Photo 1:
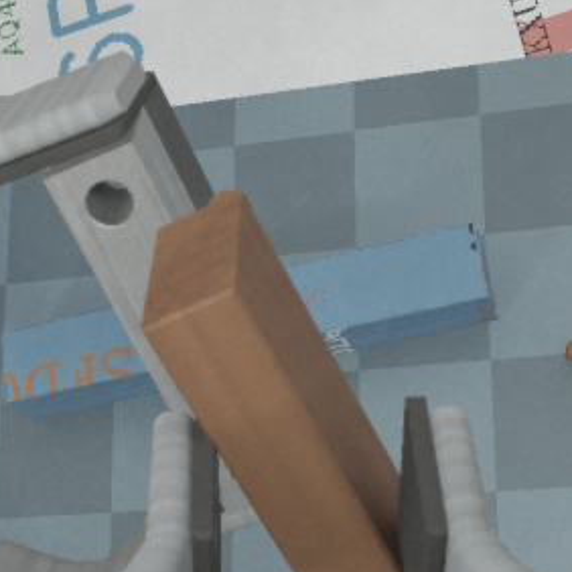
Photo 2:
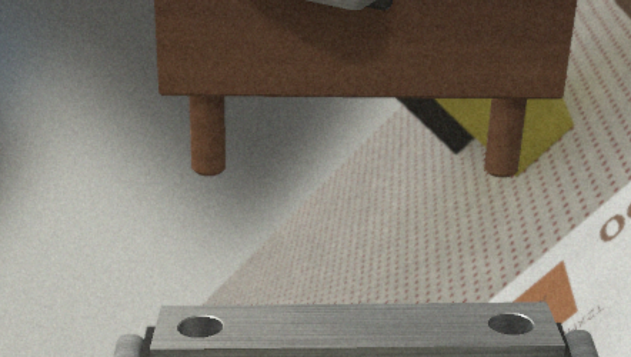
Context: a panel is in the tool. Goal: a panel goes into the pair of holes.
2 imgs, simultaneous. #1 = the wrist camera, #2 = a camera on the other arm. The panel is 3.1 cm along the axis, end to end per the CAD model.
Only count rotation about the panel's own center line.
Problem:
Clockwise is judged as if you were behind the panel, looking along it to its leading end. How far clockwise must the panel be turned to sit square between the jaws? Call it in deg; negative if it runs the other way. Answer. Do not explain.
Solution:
26

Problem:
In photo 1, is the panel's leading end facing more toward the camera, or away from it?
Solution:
Away

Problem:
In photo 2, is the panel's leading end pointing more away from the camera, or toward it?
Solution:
Away
